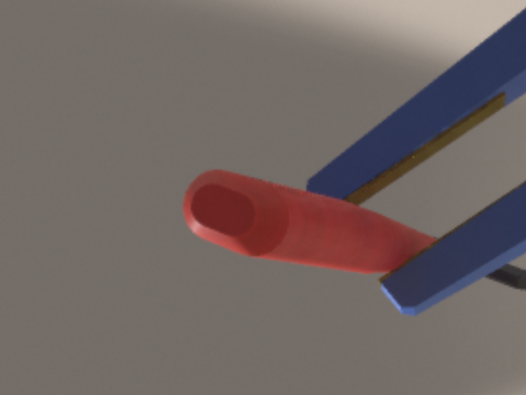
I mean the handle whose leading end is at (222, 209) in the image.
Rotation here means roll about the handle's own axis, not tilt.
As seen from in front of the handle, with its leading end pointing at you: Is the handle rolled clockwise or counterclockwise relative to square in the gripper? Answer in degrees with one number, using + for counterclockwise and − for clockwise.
+30

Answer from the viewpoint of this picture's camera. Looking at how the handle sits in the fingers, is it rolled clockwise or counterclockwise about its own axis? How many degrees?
30° counterclockwise

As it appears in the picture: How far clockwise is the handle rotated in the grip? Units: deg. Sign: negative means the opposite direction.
-30

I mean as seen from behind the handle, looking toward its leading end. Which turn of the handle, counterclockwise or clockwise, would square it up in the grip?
counterclockwise
